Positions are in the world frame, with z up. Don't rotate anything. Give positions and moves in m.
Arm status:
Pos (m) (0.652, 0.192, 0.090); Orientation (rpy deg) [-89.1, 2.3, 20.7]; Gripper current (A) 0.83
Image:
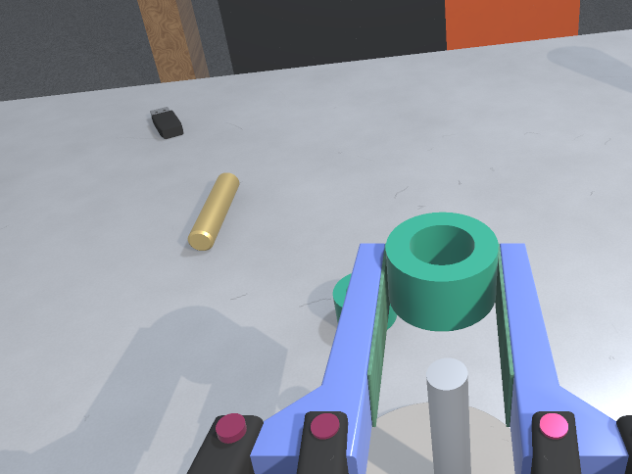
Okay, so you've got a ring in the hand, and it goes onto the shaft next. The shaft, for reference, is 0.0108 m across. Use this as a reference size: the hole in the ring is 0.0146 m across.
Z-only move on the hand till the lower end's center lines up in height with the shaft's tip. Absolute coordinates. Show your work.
Now at (0.652, 0.192, 0.090)
Move by (0.000, 0.000, -0.029)
x: 0.652 + 0.000 = 0.652
y: 0.192 + 0.000 = 0.192
z: 0.090 - 0.029 = 0.061
Answer: (0.652, 0.192, 0.061)
